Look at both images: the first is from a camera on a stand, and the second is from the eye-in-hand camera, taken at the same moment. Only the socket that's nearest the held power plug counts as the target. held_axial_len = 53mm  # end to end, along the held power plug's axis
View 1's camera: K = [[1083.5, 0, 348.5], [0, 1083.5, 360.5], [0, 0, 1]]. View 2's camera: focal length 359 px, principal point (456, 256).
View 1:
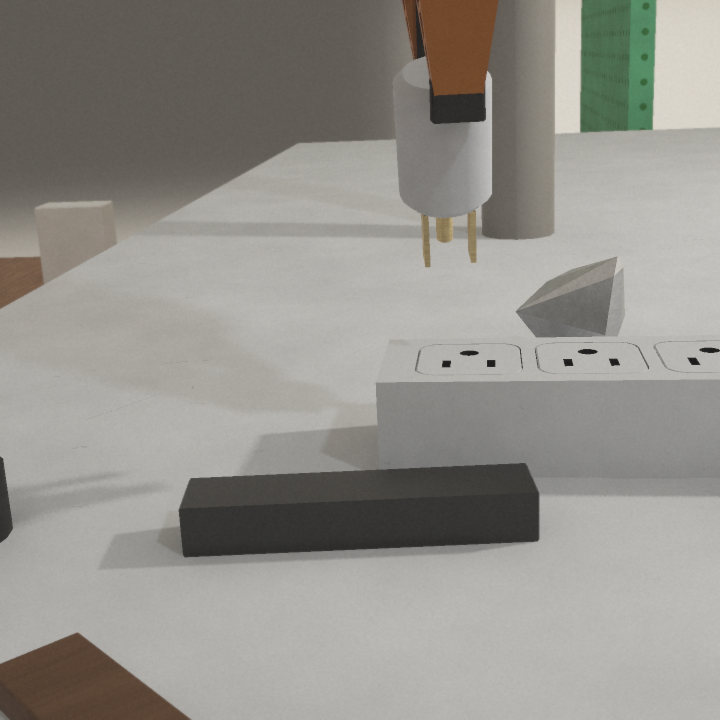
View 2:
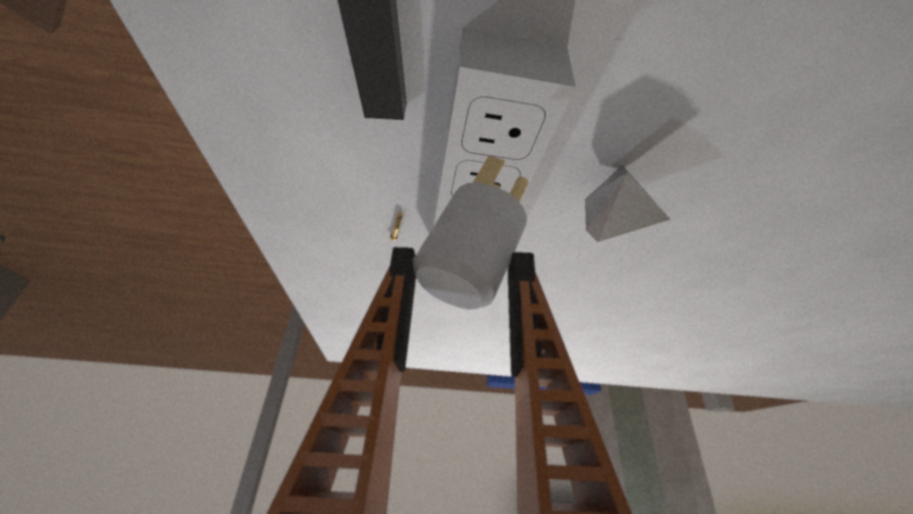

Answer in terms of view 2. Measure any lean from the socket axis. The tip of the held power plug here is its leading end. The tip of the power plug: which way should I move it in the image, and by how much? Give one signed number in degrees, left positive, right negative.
21°
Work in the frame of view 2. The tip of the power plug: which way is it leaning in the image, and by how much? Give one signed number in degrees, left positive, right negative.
-21°
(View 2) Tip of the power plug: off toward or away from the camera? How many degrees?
Away, 6°
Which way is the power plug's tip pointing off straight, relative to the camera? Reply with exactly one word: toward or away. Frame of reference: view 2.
away
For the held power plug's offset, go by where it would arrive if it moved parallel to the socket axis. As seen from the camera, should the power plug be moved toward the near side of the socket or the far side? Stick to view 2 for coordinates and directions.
far
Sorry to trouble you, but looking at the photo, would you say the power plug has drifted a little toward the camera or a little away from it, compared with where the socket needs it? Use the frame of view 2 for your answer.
toward
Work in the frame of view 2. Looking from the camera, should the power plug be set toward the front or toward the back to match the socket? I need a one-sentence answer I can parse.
It should be set toward the back.
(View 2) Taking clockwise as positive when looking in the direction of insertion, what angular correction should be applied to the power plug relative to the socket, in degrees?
8°
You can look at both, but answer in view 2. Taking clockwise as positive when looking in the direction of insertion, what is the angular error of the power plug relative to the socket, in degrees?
-8°
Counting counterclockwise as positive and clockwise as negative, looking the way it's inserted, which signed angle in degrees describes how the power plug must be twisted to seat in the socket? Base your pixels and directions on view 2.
-8°
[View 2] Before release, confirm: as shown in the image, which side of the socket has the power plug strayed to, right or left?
Right
